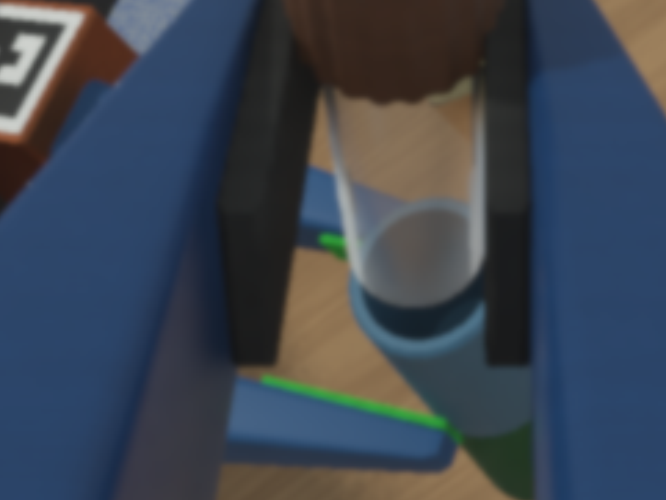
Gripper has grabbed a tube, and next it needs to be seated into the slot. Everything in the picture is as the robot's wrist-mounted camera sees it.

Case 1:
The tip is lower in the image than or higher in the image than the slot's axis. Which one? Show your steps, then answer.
Tip at (416, 246), slot at (426, 273)
Gap along the axis ≈ 12.3 mm
Pushed straight in, it lands at (460, 309)
Its miss has a component of 40.5 px down in the image
Scale that way ≈ 11.9 px/mm
Offset = 40.5 / 11.9 = 3.4 mm
Answer: lower
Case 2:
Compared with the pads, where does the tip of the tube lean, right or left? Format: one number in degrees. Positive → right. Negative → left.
0
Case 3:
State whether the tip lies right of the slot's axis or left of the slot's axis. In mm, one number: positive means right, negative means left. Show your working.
Tip at (416, 246), slot at (426, 273)
Gap along the axis ≈ 12.3 mm
Pushed straight in, it lands at (460, 309)
Its miss has a component of 35.8 px right
Scale that way ≈ 11.91 px/mm
Offset = 35.8 / 11.91 = 3.0 mm
Answer: 3.0
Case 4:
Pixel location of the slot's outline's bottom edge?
(424, 340)
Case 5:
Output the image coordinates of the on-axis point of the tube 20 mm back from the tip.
(404, 111)
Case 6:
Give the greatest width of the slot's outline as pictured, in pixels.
140
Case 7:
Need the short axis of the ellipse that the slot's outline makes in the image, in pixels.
122
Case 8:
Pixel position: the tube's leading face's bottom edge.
(414, 306)
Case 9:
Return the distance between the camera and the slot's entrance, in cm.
13.4 cm
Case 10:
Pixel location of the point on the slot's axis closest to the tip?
(379, 208)
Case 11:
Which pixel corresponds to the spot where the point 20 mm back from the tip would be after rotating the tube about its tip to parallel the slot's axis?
(327, 120)
